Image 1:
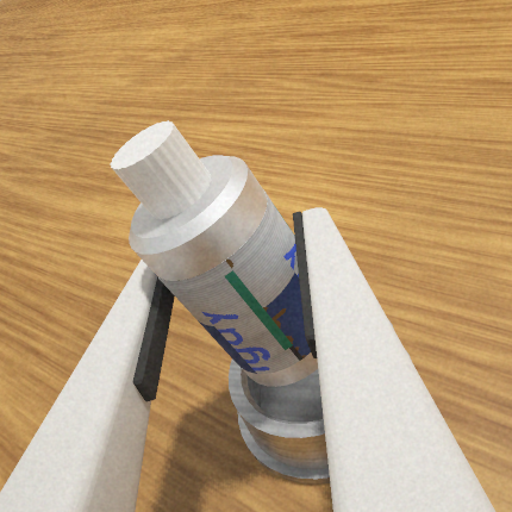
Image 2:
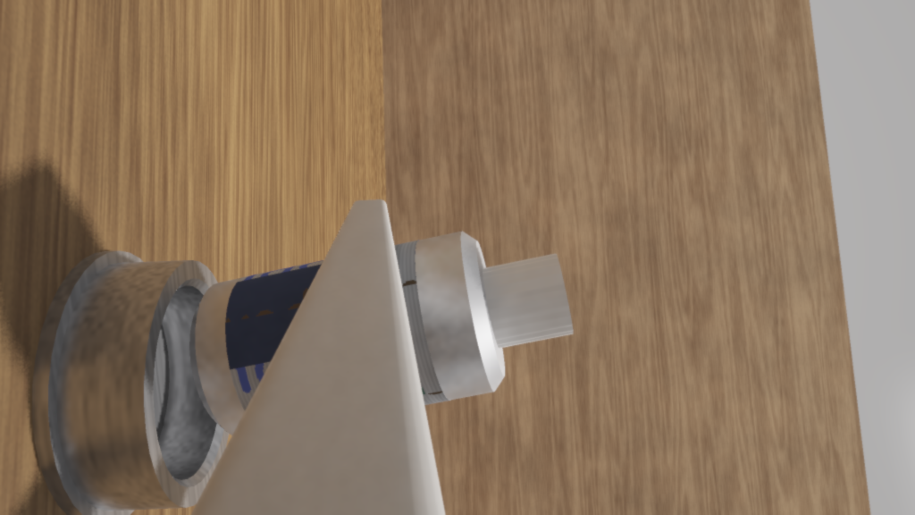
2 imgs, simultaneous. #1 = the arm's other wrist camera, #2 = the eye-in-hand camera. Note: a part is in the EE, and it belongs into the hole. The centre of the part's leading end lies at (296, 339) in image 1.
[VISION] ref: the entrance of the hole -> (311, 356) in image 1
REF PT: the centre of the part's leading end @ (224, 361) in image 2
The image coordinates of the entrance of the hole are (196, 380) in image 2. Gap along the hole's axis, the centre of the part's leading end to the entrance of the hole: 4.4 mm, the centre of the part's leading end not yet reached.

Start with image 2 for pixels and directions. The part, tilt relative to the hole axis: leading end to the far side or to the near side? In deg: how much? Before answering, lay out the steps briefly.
If it were straight, the part would be seen about 72° from end-on
It's seen about 65° from end-on
Its rear end leans 72 - 65 = 7° to the near side, so its leading end points to the far side
Answer: 7° to the far side
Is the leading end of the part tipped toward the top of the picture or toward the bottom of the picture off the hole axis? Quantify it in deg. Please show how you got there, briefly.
Leading end at (224, 361)
50 mm back along its center line: (516, 302)
If it were straight, that would be at (521, 349)
The difference has a component of 45.1 px toward the top of the picture
At about 6.1 px/mm, that's 45.1 / 6.1 = 7.4 mm
Its rear end leans asin(7.4 / 50) = 9° that way, so its leading end points toward the bottom of the picture
Answer: 9° down
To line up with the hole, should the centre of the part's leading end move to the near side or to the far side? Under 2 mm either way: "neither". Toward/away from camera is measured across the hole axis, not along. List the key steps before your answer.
Image 2: leading end at (224, 361), hole at (196, 380)
Image 1: leading end at (296, 339), hole at (311, 356)
Let g be the gap along the axis, d the offset away from image 2's camera, and s the offset downward in image 2
s ≈ -2.9 mm
In image 2 it looks 4.2 mm out along the axis: 0.94 g + 0.34 d = 4.2
In image 1 it looks -1.7 mm across the axis (right is positive): 0.79 d + 0.61 s = -1.7
Solving: g = 4.4 mm, d = 0.1 mm
Answer: neither
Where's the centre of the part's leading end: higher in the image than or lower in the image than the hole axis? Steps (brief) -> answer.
Leading end at (224, 361), hole at (196, 380)
Gap along the axis ≈ 4.4 mm
Pushed straight in, it lands at (197, 362)
Its miss has a component of 17.9 px toward the top of the picture
Scale that way ≈ 6.06 px/mm
Offset = 17.9 / 6.06 = 3.0 mm
Answer: Higher
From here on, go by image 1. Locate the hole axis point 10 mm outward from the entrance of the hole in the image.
(298, 327)
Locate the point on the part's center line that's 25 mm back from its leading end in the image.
(239, 267)
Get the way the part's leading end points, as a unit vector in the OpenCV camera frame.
[0.46, 0.72, 0.52]
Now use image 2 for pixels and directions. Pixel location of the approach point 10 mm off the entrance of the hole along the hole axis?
(257, 377)
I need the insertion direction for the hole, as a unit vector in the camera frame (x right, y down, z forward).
[-1.00, 0.04, -0.01]
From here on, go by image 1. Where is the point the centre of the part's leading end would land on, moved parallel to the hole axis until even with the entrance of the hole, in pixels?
(301, 352)
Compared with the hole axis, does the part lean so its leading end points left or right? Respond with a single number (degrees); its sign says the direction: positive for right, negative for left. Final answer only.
+11
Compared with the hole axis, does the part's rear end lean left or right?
Left
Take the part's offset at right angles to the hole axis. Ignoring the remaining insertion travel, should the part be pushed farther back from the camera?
No.
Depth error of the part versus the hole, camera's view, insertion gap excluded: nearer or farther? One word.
farther
